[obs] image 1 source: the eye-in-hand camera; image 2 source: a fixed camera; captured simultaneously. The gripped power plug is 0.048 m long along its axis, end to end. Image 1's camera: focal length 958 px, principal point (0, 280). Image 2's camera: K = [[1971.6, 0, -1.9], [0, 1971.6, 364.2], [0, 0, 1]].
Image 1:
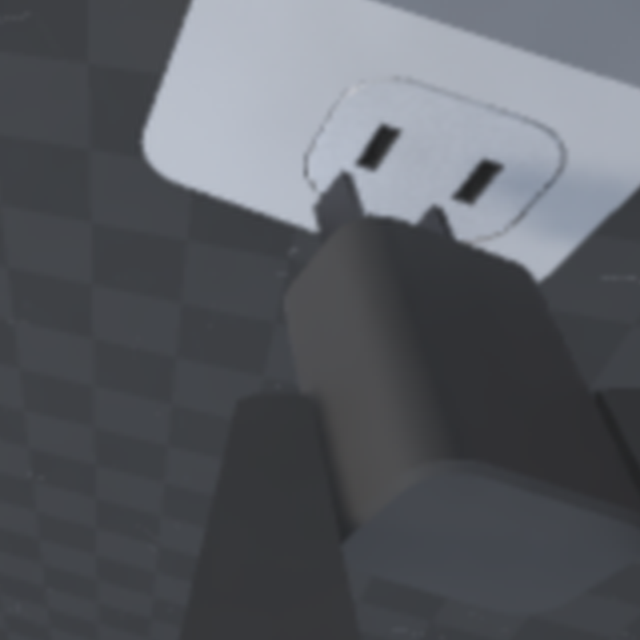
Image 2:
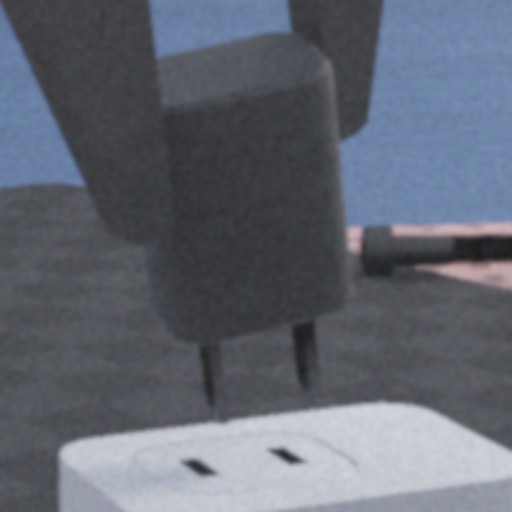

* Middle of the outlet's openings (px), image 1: (427, 165)
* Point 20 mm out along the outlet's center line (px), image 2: (244, 314)

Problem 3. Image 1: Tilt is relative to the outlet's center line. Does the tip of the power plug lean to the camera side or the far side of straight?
It leans to the far side, by 5°.
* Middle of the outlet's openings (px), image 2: (243, 461)
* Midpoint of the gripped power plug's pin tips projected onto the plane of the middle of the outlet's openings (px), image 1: (381, 169)

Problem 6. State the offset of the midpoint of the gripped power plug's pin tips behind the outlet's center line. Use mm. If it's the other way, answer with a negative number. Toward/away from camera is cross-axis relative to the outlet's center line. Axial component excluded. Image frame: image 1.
1.1
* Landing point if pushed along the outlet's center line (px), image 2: (263, 451)
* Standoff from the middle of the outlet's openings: 6.7 mm
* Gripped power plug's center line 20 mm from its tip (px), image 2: (248, 271)

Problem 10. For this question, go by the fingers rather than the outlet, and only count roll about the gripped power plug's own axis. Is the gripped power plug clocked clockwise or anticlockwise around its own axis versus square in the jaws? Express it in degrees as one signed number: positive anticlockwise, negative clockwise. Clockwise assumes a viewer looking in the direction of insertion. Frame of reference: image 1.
-27
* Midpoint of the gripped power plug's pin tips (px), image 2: (264, 403)

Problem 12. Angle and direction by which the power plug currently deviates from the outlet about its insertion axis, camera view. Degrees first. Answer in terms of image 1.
10° clockwise

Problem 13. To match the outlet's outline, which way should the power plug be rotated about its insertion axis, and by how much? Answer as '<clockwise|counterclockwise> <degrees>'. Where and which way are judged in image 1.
counterclockwise 10
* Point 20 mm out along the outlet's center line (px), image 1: (415, 284)

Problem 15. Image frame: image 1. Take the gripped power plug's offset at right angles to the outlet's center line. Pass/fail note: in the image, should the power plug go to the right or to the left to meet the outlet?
To the right

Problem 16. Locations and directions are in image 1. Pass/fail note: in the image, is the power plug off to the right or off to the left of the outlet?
Off to the left
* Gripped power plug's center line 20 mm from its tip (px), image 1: (414, 320)

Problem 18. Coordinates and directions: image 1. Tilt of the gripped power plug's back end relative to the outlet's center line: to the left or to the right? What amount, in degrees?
16 deg right

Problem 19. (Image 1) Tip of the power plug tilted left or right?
Left
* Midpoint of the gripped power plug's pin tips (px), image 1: (376, 205)

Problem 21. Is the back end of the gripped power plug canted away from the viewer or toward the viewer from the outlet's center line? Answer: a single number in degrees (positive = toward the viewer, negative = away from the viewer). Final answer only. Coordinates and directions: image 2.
15

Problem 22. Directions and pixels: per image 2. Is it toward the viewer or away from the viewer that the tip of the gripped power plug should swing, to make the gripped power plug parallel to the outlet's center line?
Toward

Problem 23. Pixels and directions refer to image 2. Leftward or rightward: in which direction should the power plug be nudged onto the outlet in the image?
Leftward

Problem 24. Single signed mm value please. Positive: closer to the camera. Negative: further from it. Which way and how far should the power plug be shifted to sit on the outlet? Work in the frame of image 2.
4.6

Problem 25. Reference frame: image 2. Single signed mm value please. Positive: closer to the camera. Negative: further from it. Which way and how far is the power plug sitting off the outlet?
-4.6
